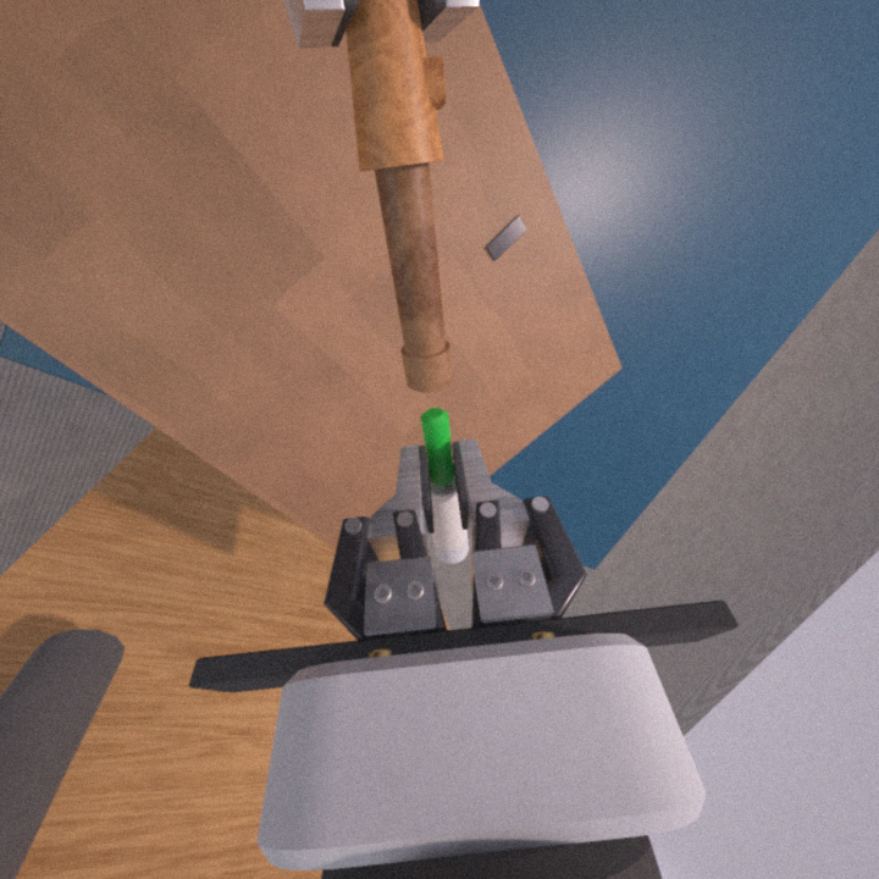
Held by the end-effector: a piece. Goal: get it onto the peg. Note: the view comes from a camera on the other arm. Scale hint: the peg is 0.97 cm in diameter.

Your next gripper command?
It's lined up and straight, so guide it straight on.

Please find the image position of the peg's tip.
[433, 412]

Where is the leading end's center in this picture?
[429, 380]

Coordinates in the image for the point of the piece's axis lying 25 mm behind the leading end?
[419, 300]

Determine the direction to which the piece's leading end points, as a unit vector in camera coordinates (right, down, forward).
[0.11, 0.79, 0.61]

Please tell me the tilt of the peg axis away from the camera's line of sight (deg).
56

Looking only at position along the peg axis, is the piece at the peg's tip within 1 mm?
No

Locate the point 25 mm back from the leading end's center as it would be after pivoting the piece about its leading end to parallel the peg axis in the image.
[419, 300]
